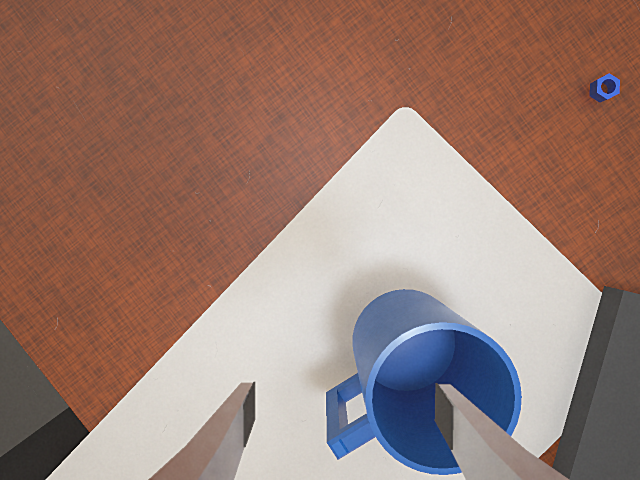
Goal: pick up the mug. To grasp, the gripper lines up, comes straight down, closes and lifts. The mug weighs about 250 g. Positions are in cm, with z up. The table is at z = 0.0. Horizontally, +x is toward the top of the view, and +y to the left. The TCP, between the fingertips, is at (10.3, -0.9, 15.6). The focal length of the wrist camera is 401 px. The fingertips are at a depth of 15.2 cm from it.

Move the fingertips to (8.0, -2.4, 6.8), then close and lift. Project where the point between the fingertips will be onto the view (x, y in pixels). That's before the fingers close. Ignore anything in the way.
(362, 373)

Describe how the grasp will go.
It's held firmly, and lifts cleanly.

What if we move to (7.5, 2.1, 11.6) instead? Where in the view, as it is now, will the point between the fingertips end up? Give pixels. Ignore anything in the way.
(279, 419)

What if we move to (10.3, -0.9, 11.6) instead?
(340, 363)

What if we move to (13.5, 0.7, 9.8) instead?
(308, 290)

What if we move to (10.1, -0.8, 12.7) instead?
(339, 376)

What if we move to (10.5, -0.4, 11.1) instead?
(331, 355)

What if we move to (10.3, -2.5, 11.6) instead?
(374, 363)

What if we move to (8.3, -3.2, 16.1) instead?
(410, 460)

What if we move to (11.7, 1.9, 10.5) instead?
(285, 327)
